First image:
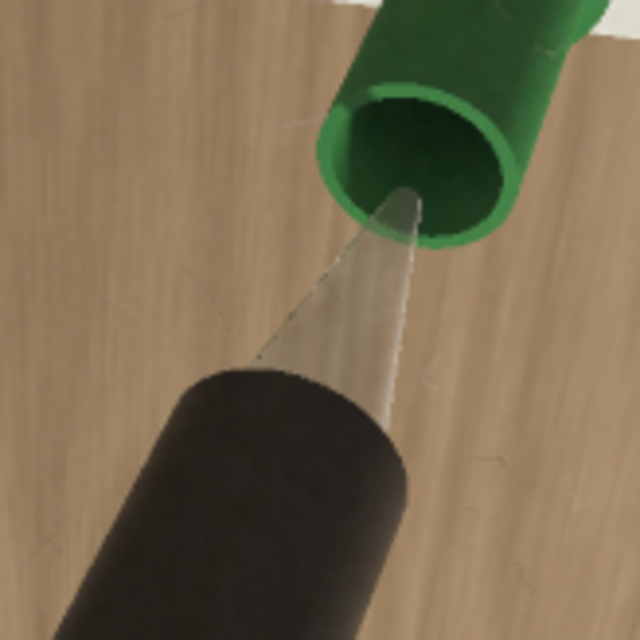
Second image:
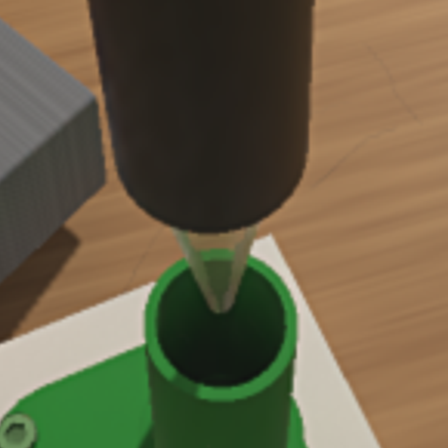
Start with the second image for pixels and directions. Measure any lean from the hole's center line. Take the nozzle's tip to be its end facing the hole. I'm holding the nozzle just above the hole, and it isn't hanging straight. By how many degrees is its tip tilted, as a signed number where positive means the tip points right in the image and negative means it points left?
2°
